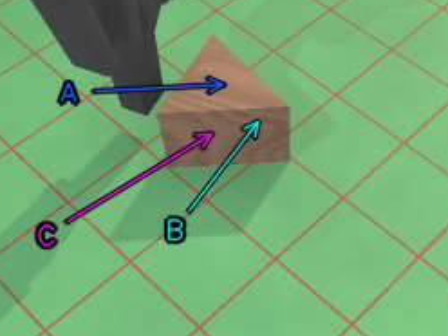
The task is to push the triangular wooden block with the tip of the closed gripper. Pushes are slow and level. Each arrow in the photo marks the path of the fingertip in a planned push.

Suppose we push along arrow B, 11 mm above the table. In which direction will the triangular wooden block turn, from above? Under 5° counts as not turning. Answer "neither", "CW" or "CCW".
CCW
